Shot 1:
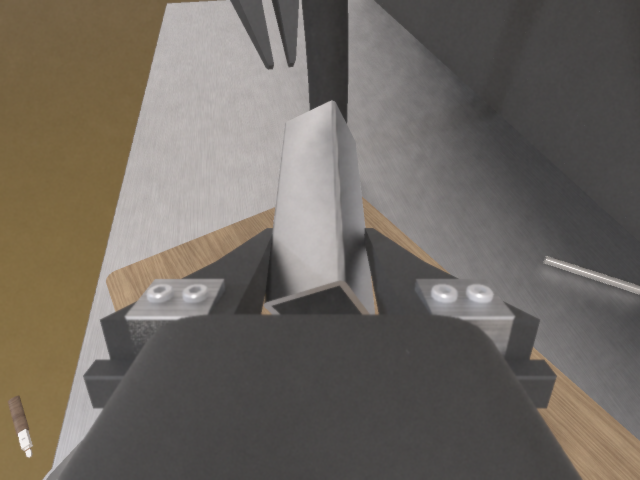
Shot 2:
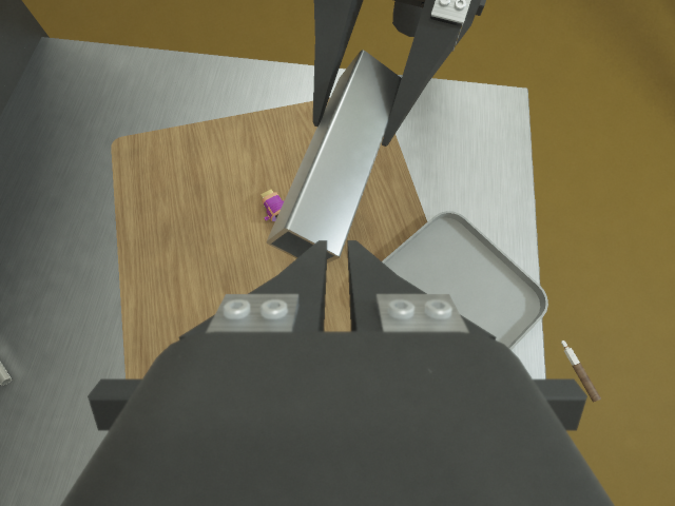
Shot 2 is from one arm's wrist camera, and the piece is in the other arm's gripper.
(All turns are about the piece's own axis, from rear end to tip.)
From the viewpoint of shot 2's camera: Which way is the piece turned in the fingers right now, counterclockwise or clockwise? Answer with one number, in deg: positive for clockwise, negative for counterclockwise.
27
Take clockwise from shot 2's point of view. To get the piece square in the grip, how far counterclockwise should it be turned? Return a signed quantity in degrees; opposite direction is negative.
27
